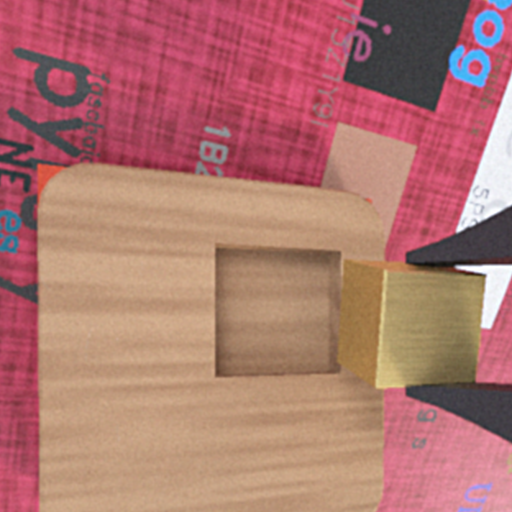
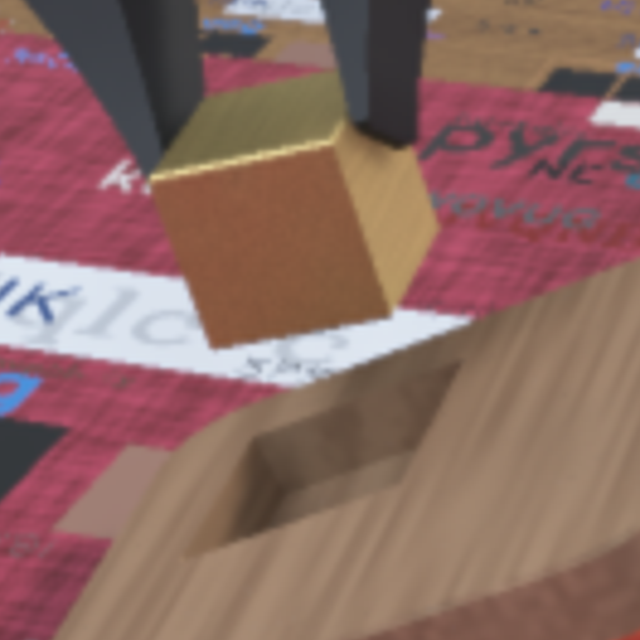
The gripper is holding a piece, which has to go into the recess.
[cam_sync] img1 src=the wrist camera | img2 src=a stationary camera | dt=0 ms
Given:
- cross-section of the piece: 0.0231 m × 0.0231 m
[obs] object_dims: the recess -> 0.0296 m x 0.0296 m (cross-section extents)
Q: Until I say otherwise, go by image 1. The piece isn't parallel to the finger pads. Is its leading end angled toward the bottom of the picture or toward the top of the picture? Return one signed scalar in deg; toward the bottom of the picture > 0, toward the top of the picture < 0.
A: -10
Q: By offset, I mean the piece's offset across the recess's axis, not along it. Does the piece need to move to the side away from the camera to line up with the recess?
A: No
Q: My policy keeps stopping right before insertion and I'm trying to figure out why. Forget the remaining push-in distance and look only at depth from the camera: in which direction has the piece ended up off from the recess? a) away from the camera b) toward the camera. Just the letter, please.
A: a
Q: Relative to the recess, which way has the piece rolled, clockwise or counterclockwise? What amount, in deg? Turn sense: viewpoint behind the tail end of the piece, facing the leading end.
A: 0 degrees
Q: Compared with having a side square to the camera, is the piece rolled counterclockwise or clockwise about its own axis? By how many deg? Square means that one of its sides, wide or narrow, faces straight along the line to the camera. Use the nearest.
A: 19 degrees counterclockwise
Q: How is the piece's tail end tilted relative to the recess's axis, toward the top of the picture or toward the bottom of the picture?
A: down
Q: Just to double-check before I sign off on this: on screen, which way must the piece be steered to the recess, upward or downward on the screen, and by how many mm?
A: Upward, 1.4 mm
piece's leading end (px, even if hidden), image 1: (386, 311)
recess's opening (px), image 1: (280, 311)
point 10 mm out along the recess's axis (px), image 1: (293, 310)
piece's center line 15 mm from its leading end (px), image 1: (416, 323)
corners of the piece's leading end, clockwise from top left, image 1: (344, 261), (433, 265), (424, 357), (338, 359)
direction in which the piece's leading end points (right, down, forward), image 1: [-0.43, -0.20, 0.88]
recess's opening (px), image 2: (323, 459)
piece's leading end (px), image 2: (327, 291)
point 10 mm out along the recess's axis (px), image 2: (281, 386)
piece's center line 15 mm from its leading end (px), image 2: (286, 176)
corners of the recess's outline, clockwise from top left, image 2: (252, 437), (464, 358), (400, 484), (178, 562)
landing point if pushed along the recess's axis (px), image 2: (371, 371)
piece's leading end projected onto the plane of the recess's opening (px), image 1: (367, 312)
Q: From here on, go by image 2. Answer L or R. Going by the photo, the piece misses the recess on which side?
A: R
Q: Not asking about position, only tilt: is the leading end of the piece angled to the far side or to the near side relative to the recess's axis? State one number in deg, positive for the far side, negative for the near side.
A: 5
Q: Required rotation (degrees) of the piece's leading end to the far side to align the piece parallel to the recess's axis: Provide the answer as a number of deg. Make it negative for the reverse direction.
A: -5
